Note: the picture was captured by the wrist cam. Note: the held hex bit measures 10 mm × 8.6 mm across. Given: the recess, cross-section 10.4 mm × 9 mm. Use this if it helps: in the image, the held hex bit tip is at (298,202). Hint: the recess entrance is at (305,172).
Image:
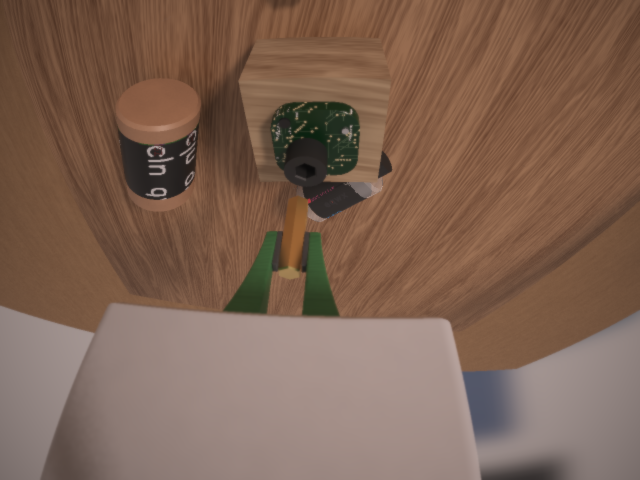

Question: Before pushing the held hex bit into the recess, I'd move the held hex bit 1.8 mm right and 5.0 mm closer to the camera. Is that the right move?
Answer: No. Swing the held hex bit's back end 2° right and 3° farther from the camera, pivoting on its tip. Then make that move, and guide it straight in.
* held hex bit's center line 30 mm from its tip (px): (291,257)
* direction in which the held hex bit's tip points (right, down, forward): [0.06, -0.80, 0.59]
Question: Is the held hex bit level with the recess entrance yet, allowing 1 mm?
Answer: no
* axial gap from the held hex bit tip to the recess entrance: 14.2 mm
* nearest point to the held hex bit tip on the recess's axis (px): (303,195)
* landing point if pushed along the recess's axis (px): (300,179)
